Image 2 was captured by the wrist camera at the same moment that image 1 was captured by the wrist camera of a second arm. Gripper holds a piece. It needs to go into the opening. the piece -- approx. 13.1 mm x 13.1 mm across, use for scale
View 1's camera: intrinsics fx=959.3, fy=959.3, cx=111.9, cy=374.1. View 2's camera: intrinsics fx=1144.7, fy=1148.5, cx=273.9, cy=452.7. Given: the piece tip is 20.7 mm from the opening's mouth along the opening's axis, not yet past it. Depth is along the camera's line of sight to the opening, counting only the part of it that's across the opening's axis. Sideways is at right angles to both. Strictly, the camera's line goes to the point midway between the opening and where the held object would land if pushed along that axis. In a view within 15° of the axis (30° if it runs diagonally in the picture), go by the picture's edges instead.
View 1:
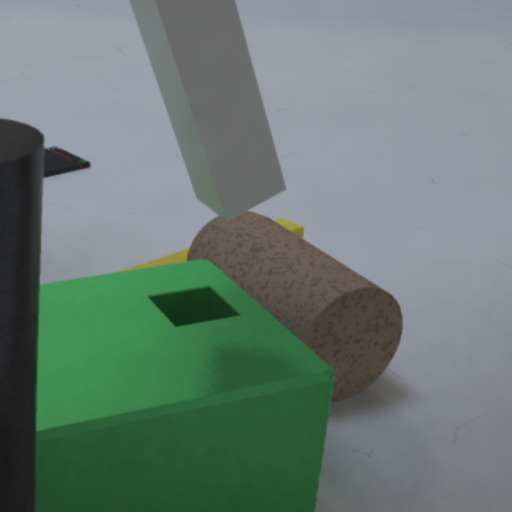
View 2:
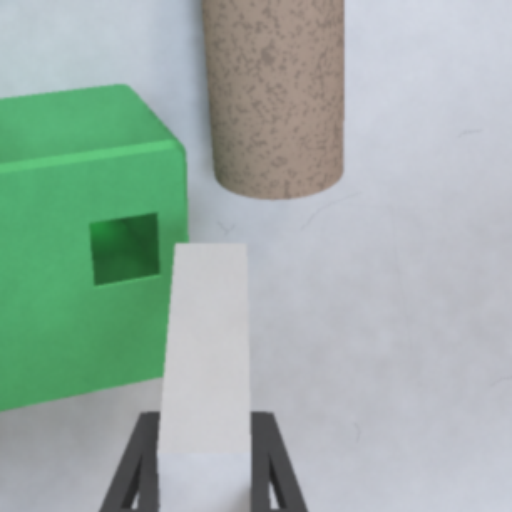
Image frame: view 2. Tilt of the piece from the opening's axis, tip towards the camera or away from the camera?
away

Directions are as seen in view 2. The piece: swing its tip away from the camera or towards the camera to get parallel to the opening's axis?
towards

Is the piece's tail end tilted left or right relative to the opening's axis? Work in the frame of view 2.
left

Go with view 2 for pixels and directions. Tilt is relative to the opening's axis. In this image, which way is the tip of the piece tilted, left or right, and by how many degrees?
Right, 19 degrees

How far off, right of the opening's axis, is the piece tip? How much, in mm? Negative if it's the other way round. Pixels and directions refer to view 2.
+11

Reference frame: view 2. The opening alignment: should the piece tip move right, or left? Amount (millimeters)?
left, 11 mm
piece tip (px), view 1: (240, 193)
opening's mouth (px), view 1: (193, 305)
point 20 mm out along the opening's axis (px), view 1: (199, 209)
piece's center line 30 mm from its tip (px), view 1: (196, 49)
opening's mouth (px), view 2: (126, 250)
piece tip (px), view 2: (211, 274)
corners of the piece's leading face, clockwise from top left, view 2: (175, 243), (246, 243), (246, 305), (177, 305)
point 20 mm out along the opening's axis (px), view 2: (158, 298)
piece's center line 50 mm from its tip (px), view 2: (206, 436)
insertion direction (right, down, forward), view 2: [-0.40, -0.57, 0.72]
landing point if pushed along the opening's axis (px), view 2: (174, 227)
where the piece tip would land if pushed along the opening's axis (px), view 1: (232, 290)

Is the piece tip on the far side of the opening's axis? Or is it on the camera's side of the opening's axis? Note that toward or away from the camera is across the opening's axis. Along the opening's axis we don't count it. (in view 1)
far side

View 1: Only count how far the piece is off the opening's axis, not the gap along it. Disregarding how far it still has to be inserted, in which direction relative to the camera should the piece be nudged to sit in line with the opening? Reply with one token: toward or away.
toward
